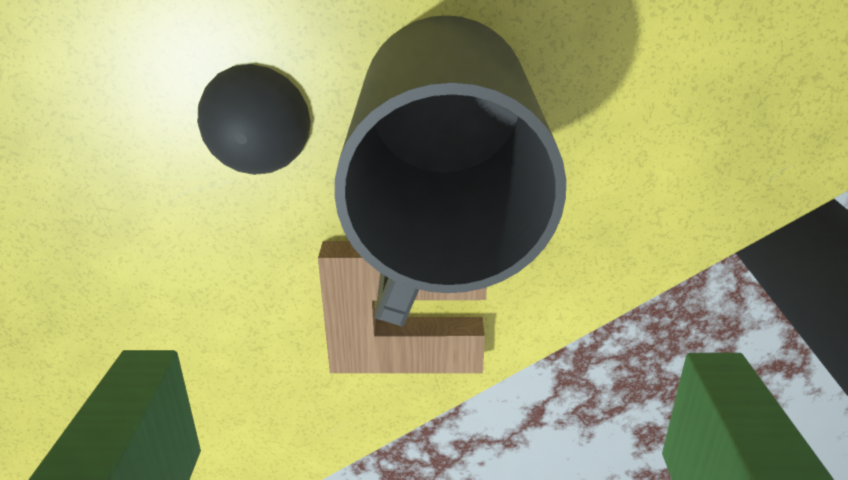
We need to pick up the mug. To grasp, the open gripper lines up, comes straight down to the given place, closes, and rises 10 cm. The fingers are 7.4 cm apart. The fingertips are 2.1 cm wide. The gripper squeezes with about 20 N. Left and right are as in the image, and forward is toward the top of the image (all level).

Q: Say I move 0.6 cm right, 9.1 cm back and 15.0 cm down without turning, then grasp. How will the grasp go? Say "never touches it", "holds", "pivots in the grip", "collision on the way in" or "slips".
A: holds
